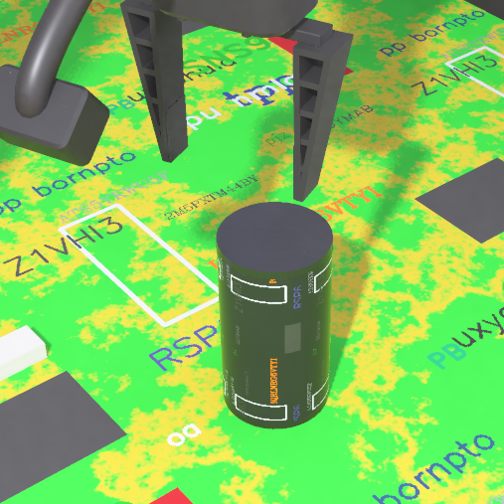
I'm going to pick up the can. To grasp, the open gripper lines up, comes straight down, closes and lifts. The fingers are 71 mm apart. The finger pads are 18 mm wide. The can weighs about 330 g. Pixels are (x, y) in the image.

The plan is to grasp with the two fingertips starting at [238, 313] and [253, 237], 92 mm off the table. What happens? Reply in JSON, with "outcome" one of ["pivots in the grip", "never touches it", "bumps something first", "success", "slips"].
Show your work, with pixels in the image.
Way in: clear.
The fingers overlap it by 30 mm from their tips.
Width at the pads: 63 mm
Once gripped, the pads press on it about 15° from head-on.
Weight: about 330 g
Center of mass: [275, 317], 17 mm horizontally from the middle of where it's gripped
The pads can hold that.
Answer: {"outcome": "success"}
